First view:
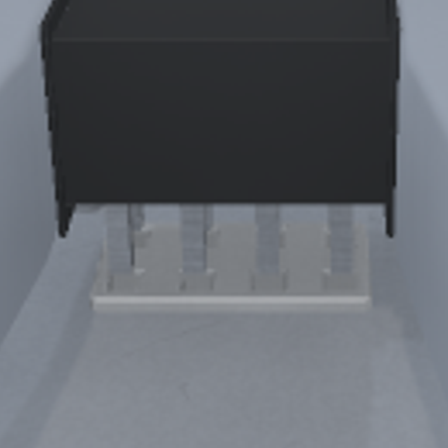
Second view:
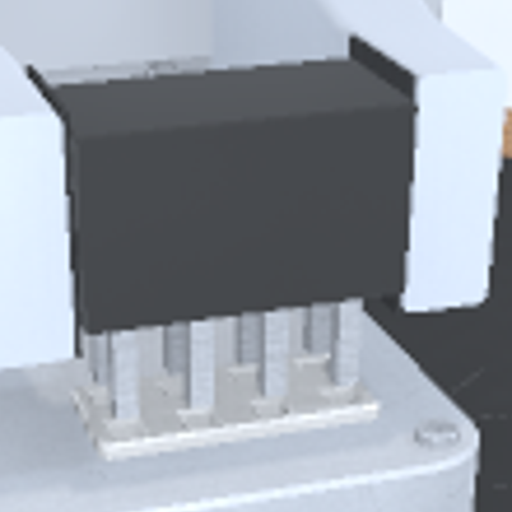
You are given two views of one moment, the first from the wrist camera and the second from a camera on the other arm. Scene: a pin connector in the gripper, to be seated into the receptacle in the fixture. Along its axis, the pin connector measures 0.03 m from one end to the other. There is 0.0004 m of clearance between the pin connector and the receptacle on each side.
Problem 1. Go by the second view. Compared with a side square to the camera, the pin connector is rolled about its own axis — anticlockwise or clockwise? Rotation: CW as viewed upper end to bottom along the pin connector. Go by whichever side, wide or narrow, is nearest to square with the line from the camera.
Anticlockwise
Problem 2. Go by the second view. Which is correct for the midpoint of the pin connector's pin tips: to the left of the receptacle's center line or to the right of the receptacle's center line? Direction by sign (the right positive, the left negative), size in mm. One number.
0.0
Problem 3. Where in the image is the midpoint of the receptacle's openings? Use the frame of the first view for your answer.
[234, 257]
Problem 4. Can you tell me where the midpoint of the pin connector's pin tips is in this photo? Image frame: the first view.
[233, 245]
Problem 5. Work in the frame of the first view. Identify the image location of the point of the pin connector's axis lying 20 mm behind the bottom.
[229, 88]
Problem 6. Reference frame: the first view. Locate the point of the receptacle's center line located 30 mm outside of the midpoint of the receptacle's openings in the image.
[227, 18]
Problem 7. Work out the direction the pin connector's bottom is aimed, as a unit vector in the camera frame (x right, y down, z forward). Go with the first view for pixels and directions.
[0.00, 0.92, 0.39]
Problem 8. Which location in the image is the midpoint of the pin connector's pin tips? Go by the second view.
[224, 380]
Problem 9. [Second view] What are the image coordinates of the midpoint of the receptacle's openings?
[224, 395]
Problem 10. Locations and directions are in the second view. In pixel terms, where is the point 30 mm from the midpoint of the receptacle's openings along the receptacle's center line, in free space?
[223, 112]
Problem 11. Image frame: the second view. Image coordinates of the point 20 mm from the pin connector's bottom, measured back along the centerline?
[223, 197]
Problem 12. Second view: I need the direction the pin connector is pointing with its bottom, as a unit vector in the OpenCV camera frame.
[0.01, 0.82, 0.57]
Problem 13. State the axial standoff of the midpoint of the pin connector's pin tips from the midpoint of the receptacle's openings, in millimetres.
1.7
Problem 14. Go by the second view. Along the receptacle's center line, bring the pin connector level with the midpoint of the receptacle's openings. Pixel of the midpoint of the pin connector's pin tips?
[224, 395]
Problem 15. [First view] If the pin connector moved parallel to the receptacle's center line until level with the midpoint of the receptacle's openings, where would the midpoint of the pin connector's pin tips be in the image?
[234, 257]
